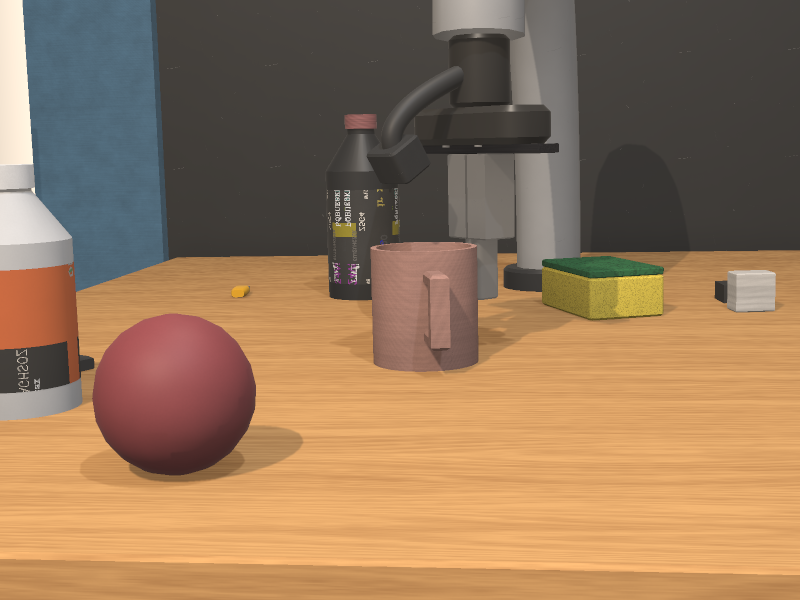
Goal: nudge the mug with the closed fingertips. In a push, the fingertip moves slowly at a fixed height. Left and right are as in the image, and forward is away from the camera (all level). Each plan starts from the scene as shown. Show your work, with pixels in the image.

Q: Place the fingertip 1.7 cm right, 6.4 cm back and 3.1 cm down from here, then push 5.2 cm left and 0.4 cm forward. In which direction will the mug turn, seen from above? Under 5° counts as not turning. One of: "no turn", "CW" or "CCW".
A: Center of mass: (426, 313)
Path: (516, 358) to (435, 359)
Looking along the push, its line passes 1.6 cm left of the center of mass.
Pushing on the left turns it clockwise.
Answer: CW

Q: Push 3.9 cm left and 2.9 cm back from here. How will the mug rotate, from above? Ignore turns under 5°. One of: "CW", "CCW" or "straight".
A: Center of mass: (426, 313)
Path: (482, 298) to (427, 305)
Looking along the push, its line passes 1.0 cm right of the center of mass.
Pushing on the right turns it counterclockwise.
Answer: CCW

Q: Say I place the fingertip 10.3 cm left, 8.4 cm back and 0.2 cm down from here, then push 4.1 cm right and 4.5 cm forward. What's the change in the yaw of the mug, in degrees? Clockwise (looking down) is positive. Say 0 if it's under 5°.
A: Center of mass: (426, 313)
Path: (325, 324) to (392, 312)
Looking along the push, its line passes 1.9 cm left of the center of mass.
Pushing on the left turns it clockwise.
Answer: 13
